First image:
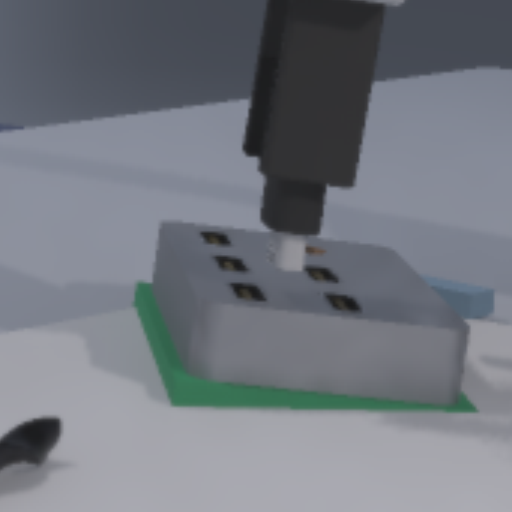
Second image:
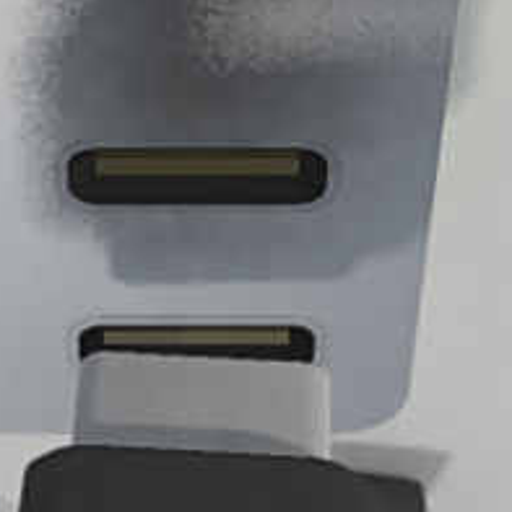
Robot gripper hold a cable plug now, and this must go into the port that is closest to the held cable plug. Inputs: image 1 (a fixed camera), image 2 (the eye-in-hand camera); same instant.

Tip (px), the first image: (284, 265)
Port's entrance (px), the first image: (247, 291)
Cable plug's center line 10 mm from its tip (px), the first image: (290, 218)
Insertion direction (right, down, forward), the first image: [-0.15, 0.98, 0.14]
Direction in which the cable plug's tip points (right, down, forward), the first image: [-0.14, 0.99, 0.08]
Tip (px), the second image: (204, 378)
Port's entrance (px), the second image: (196, 347)
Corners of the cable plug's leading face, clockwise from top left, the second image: (79, 348), (331, 362), (327, 408), (82, 395)
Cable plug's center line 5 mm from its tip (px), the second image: (200, 448)
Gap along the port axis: 6.6 mm
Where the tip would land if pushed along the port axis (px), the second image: (203, 294)
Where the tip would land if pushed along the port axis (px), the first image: (279, 296)
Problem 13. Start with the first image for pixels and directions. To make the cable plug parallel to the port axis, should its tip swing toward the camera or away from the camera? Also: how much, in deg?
Away, 3 degrees
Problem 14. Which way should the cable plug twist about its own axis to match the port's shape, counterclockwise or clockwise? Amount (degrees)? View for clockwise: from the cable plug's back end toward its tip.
0 degrees
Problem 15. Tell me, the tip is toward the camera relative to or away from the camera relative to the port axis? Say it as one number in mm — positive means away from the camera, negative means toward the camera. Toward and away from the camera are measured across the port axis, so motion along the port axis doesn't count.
0.5
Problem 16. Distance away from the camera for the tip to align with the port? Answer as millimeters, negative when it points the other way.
-0.5
